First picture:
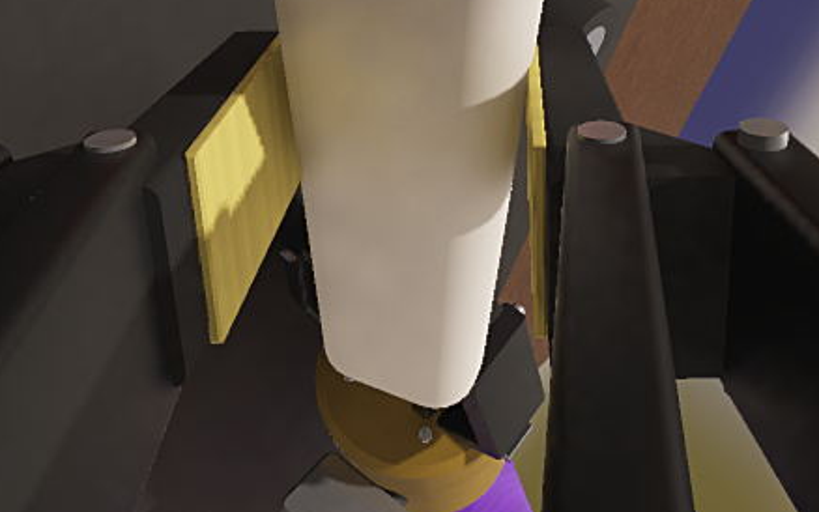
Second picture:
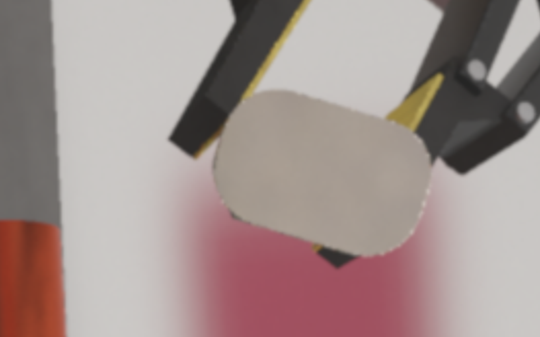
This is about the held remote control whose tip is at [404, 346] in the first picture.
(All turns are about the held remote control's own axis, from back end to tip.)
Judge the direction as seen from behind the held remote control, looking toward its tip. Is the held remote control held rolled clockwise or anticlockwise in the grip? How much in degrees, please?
clockwise, 20°
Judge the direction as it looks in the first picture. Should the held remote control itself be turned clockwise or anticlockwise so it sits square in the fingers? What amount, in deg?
anticlockwise, 20°
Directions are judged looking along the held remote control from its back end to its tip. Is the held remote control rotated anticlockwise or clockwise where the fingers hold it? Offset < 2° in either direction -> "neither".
clockwise
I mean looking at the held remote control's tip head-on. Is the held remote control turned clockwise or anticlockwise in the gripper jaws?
anticlockwise
